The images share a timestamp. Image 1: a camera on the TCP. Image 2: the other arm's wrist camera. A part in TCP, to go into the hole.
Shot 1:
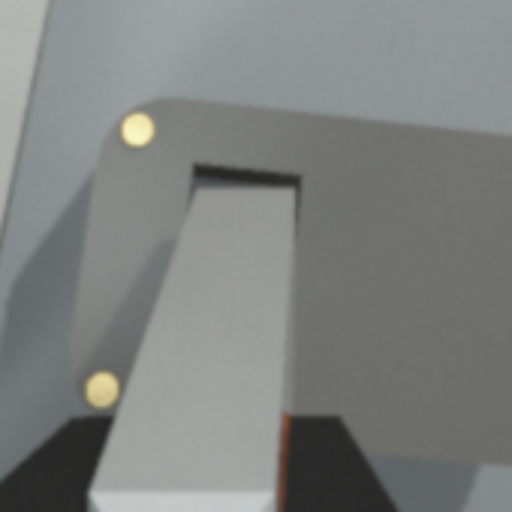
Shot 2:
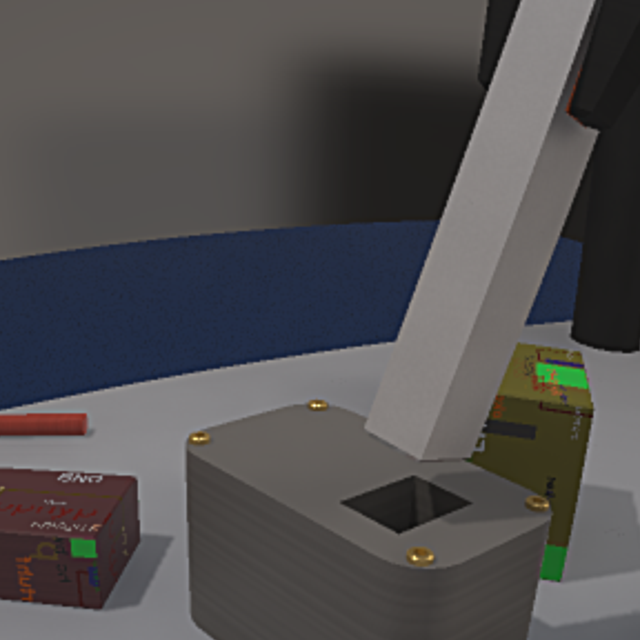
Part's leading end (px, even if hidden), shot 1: (246, 256)
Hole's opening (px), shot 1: (239, 246)
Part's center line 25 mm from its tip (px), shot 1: (236, 315)
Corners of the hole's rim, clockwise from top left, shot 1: (193, 162), (302, 174), (286, 331), (173, 320)
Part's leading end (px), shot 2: (416, 448)
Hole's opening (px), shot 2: (407, 502)
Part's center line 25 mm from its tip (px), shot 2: (462, 332)
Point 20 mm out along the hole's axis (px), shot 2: (416, 410)
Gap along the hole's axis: 11.4 mm
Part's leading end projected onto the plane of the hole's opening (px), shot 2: (411, 500)
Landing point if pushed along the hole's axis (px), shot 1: (239, 256)
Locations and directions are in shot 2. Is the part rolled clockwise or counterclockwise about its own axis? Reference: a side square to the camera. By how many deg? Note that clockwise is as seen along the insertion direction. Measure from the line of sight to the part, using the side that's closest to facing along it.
28 degrees clockwise
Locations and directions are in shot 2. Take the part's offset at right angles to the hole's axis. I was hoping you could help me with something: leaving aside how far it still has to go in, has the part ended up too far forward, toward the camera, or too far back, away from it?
back
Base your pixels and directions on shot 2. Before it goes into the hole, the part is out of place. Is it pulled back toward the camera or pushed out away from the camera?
Pushed out
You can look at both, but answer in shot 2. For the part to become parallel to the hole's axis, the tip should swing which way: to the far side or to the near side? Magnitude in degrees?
8 degrees to the far side
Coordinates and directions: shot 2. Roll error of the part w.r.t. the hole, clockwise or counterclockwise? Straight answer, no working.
Counterclockwise
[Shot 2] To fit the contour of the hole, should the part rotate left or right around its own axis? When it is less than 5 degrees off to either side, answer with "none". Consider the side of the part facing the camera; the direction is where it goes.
Left
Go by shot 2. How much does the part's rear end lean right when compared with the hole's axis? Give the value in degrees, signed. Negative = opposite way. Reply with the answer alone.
+15
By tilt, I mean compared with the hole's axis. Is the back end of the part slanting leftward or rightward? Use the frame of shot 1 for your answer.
It slants leftward.
